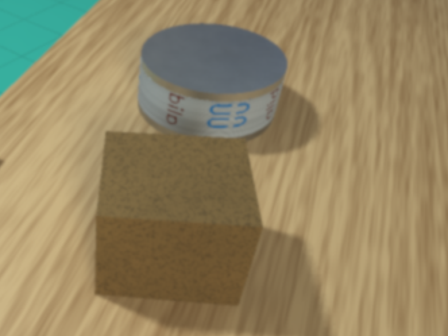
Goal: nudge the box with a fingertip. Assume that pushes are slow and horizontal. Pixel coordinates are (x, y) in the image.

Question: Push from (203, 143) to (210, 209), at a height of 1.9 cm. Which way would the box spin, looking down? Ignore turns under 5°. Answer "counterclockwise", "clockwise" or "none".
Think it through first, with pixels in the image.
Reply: In the image, it goes mostly down.
The center of mass is at (170, 216). Projected to the push's height, it's at (169, 224).
The push's line passes right of the center of mass.
Pushing down, right of the center of mass, turns it clockwise.
Answer: clockwise
